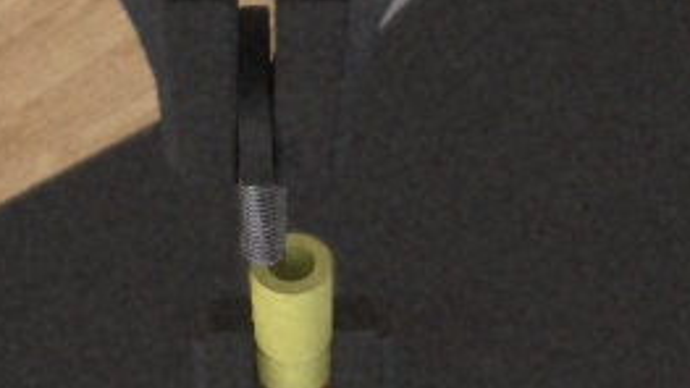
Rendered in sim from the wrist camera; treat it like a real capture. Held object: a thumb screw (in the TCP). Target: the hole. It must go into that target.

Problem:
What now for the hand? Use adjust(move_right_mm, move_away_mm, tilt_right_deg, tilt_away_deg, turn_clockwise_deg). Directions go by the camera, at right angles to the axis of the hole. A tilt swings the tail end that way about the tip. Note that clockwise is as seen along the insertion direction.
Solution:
adjust(3.5, -1.3, 0, 0, 0)
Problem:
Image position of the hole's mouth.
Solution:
(291, 262)
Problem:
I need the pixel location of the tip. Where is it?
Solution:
(264, 249)
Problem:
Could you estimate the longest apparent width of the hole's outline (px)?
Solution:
49
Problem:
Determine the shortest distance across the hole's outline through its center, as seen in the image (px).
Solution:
36
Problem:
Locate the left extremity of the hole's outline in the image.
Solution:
(266, 263)
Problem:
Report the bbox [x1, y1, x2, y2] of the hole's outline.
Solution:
[267, 244, 315, 281]
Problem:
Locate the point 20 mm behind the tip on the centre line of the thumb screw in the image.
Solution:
(259, 137)
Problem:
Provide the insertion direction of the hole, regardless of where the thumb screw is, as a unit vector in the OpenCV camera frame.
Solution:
[0.05, 0.78, 0.63]
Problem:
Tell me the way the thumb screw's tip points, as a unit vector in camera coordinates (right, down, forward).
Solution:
[0.05, 0.78, 0.63]
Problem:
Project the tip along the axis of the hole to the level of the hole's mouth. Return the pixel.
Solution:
(265, 256)
